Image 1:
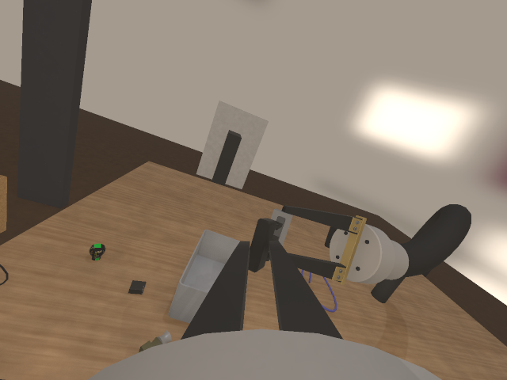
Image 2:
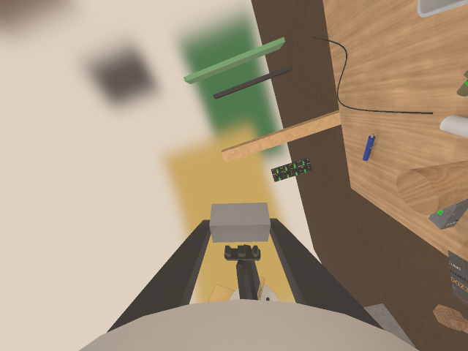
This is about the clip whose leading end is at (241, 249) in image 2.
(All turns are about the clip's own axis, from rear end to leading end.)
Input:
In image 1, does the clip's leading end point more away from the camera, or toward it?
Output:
away
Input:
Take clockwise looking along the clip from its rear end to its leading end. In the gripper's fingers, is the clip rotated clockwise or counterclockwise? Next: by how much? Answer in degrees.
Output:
19° clockwise
